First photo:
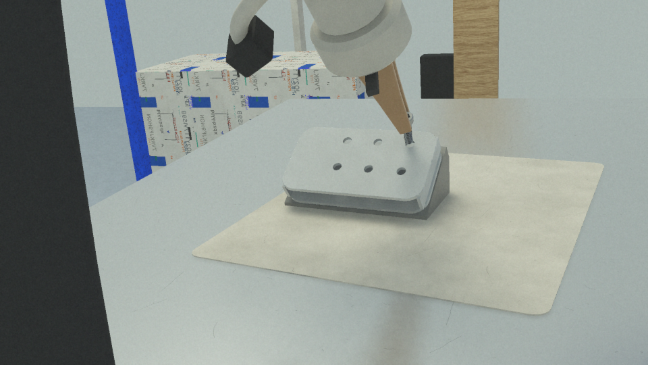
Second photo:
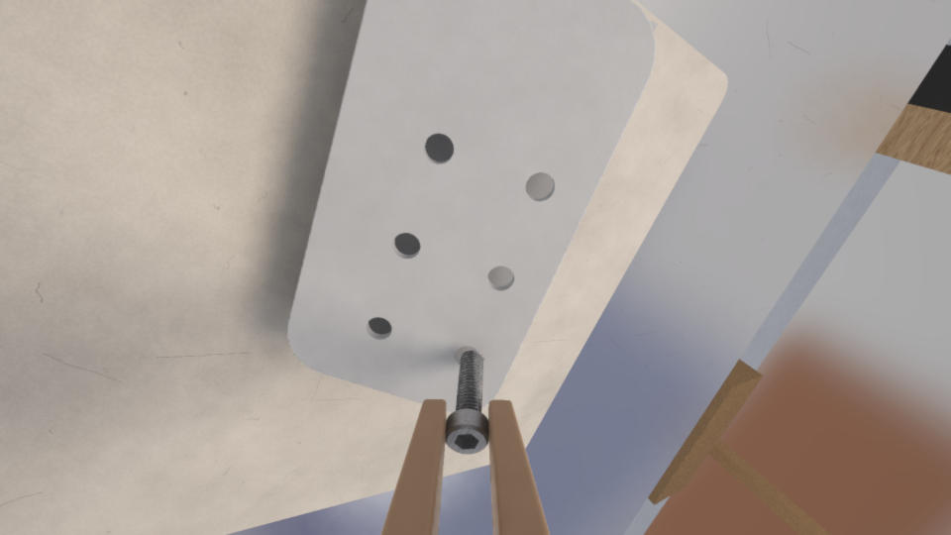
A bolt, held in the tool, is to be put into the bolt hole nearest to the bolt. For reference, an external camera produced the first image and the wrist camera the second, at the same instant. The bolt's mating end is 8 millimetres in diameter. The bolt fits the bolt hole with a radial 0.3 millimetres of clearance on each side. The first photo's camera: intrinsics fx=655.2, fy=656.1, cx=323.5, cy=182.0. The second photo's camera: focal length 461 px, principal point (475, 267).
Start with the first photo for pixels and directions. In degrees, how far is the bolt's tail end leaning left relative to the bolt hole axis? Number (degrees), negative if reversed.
-8.2
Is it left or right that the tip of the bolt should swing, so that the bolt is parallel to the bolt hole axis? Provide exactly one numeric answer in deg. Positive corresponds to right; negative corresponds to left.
8.2
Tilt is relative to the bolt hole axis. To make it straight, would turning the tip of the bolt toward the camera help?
Yes
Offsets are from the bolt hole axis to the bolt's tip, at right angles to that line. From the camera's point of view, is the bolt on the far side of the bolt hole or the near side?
The far side
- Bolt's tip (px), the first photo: (408, 141)
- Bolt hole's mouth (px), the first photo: (409, 143)
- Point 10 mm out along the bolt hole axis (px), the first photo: (407, 136)
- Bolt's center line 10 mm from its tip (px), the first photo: (407, 134)
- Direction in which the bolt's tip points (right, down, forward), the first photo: [0.17, 0.60, 0.79]
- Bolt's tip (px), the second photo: (472, 358)
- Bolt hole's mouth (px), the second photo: (467, 356)
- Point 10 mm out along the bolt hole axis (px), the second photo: (466, 374)
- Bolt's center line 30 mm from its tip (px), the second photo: (467, 430)
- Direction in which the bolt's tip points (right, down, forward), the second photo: [0.04, -0.52, 0.85]
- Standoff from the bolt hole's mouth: 1.8 mm
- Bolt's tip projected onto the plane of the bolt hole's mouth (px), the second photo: (472, 355)
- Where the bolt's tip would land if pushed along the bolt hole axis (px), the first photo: (409, 142)
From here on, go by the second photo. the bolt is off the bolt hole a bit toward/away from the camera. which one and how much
toward, 0.7 mm
